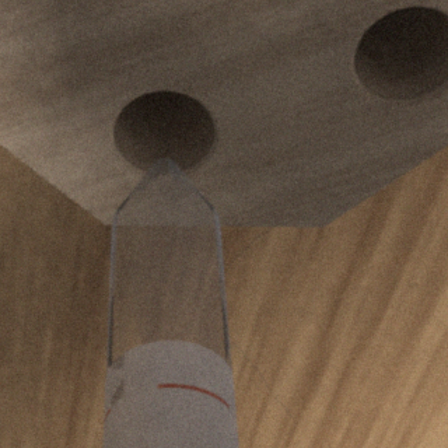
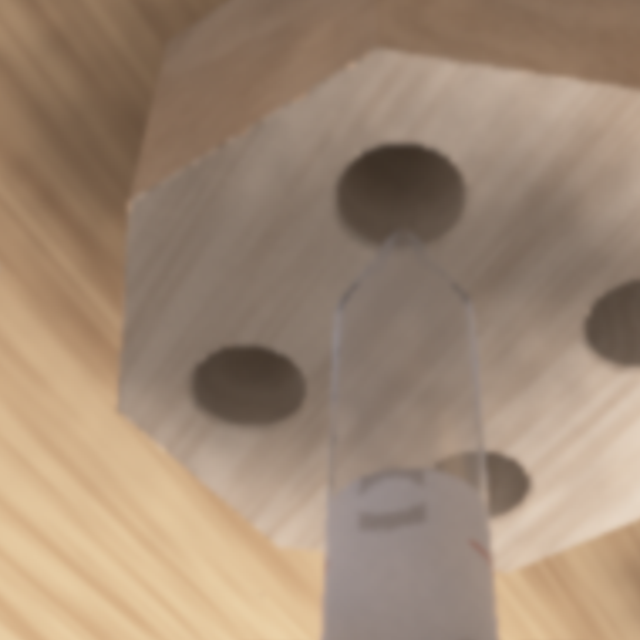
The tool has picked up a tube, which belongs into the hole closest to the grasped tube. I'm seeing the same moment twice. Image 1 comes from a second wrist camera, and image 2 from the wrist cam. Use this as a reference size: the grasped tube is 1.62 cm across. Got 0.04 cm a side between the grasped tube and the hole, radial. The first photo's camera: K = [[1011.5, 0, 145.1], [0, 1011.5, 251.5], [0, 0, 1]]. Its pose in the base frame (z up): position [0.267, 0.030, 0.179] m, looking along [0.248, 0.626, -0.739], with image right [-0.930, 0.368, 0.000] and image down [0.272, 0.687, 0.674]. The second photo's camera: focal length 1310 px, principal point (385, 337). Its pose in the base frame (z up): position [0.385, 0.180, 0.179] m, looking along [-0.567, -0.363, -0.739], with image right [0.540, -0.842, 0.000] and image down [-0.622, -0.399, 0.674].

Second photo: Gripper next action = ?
It's lined up and straight, so push it straight in.
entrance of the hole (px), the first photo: (164, 136)
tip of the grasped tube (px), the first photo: (164, 168)
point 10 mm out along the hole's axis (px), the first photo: (165, 173)
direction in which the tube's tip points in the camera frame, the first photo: [0.00, -0.67, 0.74]
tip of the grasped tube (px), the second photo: (403, 243)
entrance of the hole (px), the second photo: (401, 200)
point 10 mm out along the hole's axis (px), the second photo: (402, 248)
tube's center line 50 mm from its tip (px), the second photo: (408, 565)
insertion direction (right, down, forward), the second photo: [0.00, -0.67, 0.74]
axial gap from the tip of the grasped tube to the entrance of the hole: 9.0 mm
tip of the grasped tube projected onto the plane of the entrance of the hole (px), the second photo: (402, 201)
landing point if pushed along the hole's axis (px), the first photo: (164, 135)
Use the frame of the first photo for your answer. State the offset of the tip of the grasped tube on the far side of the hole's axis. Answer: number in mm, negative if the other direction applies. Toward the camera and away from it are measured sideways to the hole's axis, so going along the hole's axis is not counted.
-0.2
